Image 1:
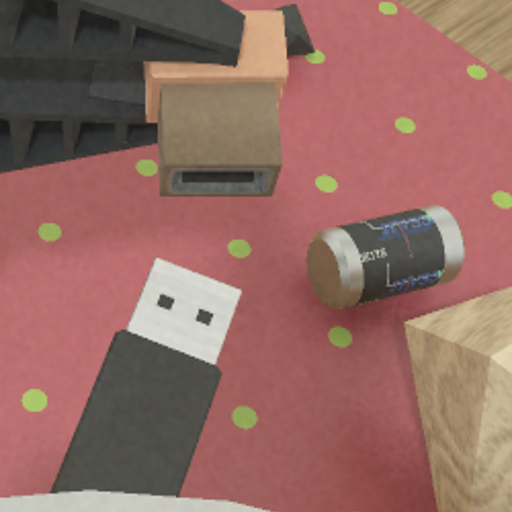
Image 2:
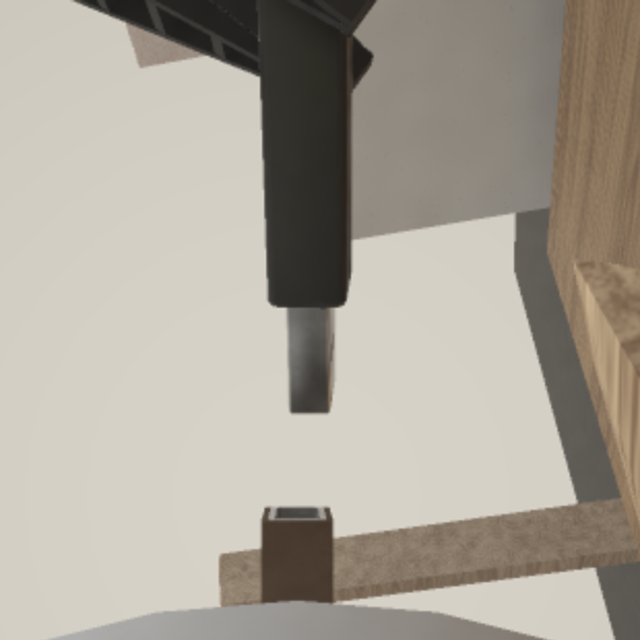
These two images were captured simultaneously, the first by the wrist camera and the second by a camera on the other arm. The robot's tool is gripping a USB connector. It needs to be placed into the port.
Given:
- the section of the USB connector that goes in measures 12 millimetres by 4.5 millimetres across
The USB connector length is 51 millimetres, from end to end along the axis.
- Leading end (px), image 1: x=195, y=279
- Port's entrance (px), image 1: x=219, y=181
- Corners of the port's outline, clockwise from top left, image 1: x=174, y=170, x=269, y=170, x=263, y=191, x=171, y=191
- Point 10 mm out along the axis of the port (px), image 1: x=223, y=247
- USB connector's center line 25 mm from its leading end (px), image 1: x=130, y=450
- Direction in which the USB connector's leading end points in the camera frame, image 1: [0.36, -0.86, 0.36]
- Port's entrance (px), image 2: x=297, y=513
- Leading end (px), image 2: x=313, y=395
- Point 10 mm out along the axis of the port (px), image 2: x=297, y=428
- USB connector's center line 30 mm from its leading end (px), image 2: x=309, y=112
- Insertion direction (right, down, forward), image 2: [0.00, 1.00, 0.09]
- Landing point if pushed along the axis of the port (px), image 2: x=313, y=516
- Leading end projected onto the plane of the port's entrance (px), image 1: x=191, y=188
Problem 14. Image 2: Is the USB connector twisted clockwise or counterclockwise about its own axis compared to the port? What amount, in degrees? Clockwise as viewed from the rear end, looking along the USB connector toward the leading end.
Clockwise, 5°
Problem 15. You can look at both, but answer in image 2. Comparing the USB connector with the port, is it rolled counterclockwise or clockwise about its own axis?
Clockwise
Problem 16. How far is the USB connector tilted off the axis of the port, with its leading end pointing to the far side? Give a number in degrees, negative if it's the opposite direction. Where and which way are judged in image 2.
21
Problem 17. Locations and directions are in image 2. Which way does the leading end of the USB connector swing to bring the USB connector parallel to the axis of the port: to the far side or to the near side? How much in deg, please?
Near side, 21°
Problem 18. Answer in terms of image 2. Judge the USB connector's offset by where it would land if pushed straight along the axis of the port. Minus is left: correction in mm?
-2 mm
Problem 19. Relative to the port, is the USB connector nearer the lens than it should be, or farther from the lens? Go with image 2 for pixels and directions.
Nearer
